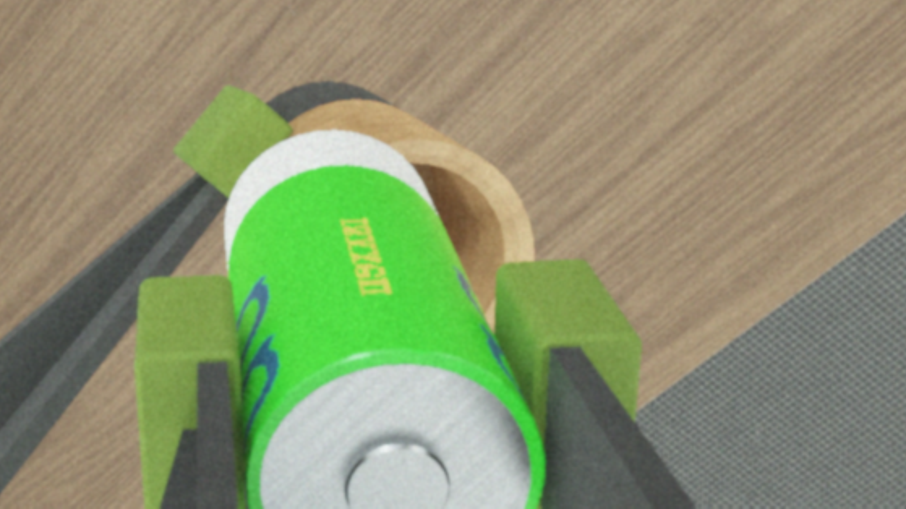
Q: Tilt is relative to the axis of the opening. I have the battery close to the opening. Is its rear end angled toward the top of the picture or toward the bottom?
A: Bottom
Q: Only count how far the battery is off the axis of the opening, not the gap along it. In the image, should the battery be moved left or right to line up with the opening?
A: Right
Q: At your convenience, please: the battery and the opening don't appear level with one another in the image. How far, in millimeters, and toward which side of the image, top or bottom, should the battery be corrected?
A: Toward the bottom, 8.6 mm
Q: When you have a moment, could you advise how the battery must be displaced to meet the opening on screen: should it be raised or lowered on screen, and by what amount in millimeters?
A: Lowered, 8.6 mm
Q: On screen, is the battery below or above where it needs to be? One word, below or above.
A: above
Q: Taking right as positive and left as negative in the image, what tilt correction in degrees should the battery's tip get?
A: -6.6°
